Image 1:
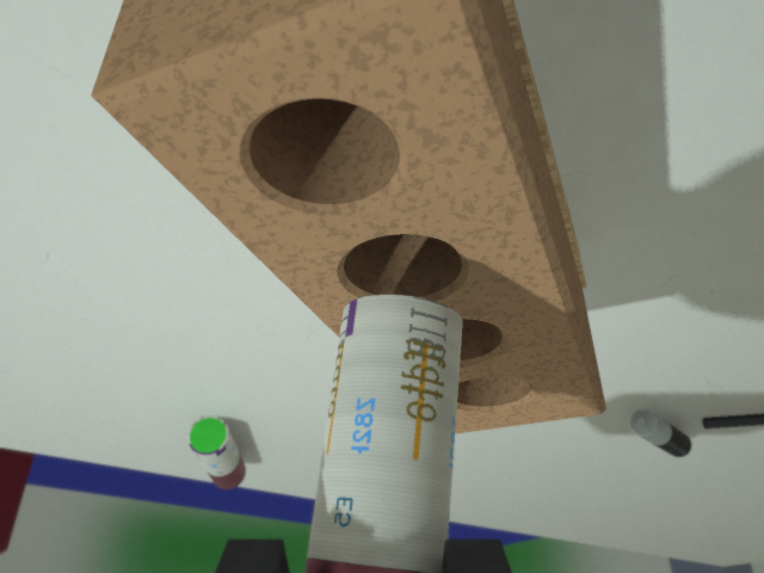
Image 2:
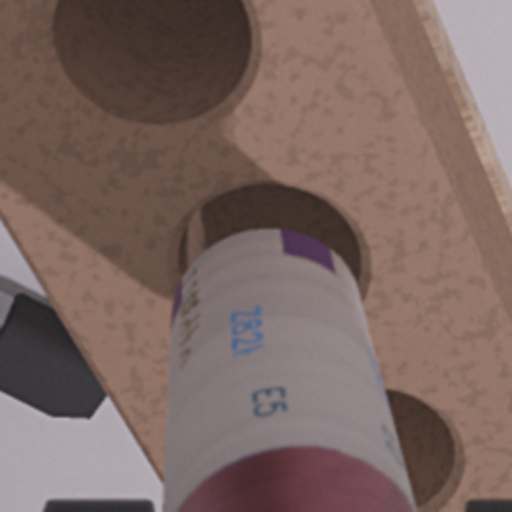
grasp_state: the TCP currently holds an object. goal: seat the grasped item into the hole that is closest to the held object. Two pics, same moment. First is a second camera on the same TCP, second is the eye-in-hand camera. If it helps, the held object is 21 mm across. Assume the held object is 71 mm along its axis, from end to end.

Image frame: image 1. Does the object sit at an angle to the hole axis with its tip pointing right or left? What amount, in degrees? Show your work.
Tip at [402, 316]
30 mm back along its center line: [383, 494]
If it were straight, that would be at [406, 490]
The difference has a component of 23.8 px left
At about 6.49 px/mm, that's 23.8 / 6.49 = 3.7 mm
Its back end leans asin(3.7 / 30) = 7° that way, so its tip points right
So: 7° right

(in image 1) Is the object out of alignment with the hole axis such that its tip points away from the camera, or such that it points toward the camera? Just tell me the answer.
toward
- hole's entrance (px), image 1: [403, 273]
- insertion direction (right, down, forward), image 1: [0.00, -0.85, 0.53]
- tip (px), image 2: [266, 315]
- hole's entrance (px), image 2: [269, 268]
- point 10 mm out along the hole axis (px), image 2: [263, 322]
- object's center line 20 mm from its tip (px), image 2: [277, 417]
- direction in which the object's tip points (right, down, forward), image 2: [-0.11, -0.25, 0.96]
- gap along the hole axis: 8.9 mm
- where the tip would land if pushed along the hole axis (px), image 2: [271, 267]
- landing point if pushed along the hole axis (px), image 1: [401, 273]

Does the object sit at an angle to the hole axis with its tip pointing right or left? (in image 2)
left

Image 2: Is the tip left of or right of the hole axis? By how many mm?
0.2 mm right
